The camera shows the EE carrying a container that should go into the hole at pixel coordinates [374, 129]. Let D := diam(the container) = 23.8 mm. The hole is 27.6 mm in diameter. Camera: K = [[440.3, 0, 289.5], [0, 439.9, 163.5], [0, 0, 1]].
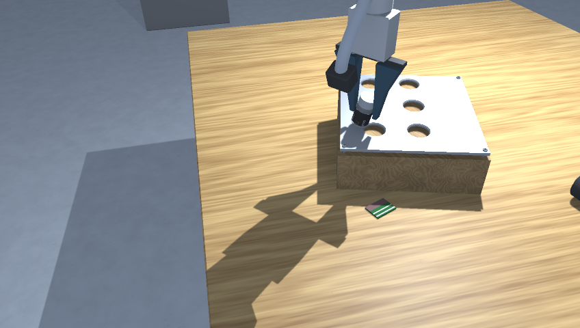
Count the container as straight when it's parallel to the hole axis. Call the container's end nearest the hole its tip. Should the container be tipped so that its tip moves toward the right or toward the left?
Its tip should move toward the right.
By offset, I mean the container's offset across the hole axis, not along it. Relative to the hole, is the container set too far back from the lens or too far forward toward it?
Too far back from the lens, 6 mm.
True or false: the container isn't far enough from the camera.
False
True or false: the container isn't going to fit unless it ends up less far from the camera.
True
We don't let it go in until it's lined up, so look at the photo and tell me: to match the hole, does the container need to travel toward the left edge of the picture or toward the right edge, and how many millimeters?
Toward the right edge, 21 mm
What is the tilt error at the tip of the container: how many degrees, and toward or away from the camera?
5.5° away from the camera
